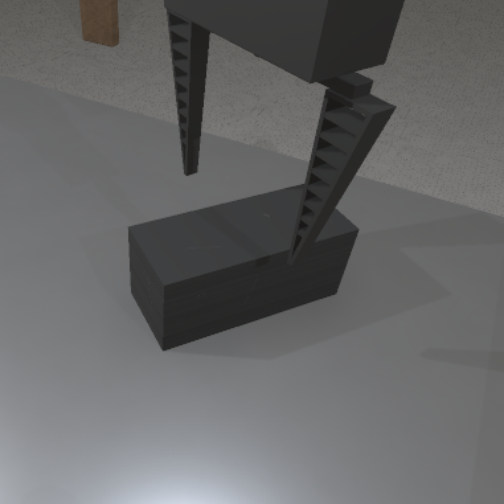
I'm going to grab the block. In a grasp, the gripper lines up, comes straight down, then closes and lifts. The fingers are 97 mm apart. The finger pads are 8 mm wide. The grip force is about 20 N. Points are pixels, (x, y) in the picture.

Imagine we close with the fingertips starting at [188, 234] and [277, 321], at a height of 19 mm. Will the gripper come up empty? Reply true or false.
false
